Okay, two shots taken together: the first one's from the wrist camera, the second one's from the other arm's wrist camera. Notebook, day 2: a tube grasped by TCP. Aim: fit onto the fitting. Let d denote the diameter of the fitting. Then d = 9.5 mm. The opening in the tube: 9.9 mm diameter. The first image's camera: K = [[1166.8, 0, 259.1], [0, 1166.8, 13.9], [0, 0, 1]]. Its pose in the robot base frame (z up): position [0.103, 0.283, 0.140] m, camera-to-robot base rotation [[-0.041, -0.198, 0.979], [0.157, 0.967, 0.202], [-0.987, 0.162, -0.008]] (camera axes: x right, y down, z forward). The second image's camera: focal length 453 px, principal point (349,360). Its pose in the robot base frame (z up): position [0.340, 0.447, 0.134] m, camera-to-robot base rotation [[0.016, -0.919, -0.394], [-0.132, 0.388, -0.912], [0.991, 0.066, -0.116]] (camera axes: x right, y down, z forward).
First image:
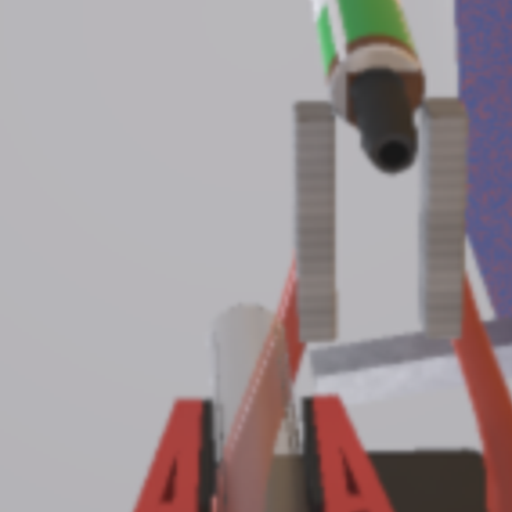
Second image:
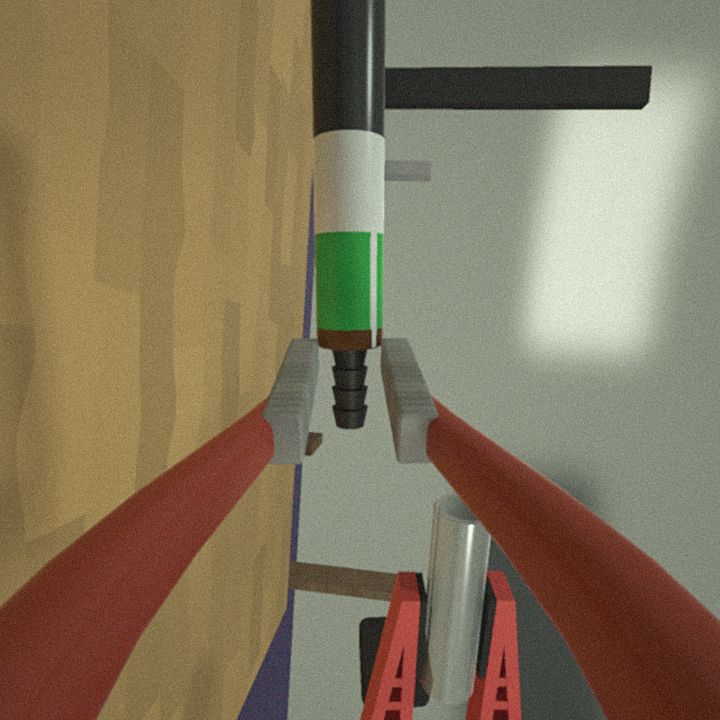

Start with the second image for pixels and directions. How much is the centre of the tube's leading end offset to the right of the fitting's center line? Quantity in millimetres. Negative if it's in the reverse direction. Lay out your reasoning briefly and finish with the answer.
Leading end at (463,507), fitting at (350,424)
Gap along the axis ≈ 9.3 mm
Pushed straight on, it lands at (465,466)
Its miss has a component of 114.1 px to the right
Scale that way ≈ 4.27 px/mm
Offset = 114.1 / 4.27 = 26.7 mm
Final answer: 26.7
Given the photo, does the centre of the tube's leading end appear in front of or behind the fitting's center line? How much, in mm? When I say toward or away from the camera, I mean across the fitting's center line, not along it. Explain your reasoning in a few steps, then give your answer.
The second image: leading end at (463,507), fitting at (350,424)
The first image: leading end at (246,334), fitting at (393,154)
Let g be the gap along the axis, d the offset away from the second image's camera, and s the offset to the right in the second image
s ≈ 26.7 mm
In the second image it looks 17.4 mm out along the axis: 0.95 g - 0.32 d + 0.04 s = 17.4
In the first image it looks 22.2 mm out along the axis: 0.53 g - 0.84 d - 0.1 s = 22.2
Solving: g = 9.2 mm, d = -23.8 mm
Final answer: in front, 23.8 mm
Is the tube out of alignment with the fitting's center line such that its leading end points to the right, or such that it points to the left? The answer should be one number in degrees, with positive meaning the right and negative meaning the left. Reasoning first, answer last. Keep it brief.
Leading end at (463,507)
30 mm back along its center line: (450,630)
If it were straight, that would be at (457,632)
The difference has a component of 6.7 px to the left
At about 4.58 px/mm, that's 6.7 / 4.58 = 1.5 mm
Its back end leans asin(1.5 / 30) = 3° that way, so its leading end points to the right
Final answer: 3
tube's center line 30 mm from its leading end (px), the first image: (259,479)
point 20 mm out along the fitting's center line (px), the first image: (412,227)
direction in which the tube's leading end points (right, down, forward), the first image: [-0.07, -0.40, 0.92]
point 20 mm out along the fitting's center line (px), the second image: (350,495)
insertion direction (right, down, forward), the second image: [0.00, -0.98, -0.18]
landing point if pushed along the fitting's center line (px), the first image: (245,297)
